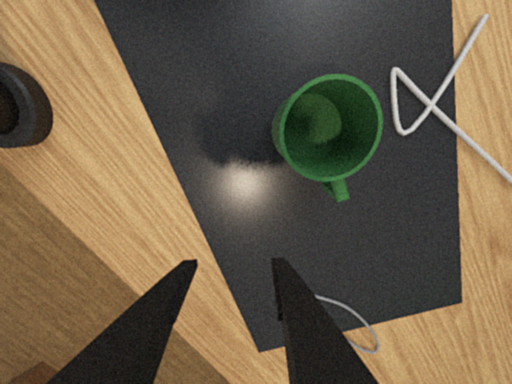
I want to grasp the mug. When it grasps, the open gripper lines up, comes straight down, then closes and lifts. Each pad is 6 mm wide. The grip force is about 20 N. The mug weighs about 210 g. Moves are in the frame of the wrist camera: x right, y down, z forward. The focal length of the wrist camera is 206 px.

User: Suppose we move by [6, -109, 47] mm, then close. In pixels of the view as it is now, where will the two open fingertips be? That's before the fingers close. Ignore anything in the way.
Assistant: [219, 121] and [273, 120]

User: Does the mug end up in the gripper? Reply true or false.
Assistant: false
